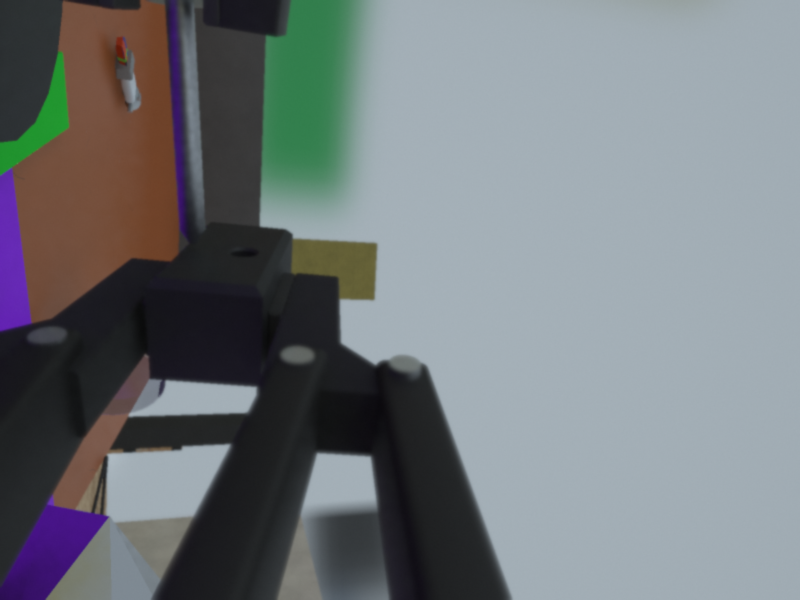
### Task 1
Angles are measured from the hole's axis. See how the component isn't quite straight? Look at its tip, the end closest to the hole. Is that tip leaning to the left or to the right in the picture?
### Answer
Right
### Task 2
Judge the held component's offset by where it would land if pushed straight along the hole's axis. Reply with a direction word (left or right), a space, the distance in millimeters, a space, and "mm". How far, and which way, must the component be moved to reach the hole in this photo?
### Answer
right 8.8 mm
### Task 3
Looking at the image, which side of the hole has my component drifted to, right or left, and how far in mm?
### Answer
Left, 8.8 mm
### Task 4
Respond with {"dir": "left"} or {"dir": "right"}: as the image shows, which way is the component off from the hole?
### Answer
{"dir": "left"}
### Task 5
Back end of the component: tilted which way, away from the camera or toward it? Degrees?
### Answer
Away from the camera, 5°
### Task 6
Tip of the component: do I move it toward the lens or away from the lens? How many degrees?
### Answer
Away from the lens, 5°
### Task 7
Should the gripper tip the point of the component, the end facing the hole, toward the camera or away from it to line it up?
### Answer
Away from it
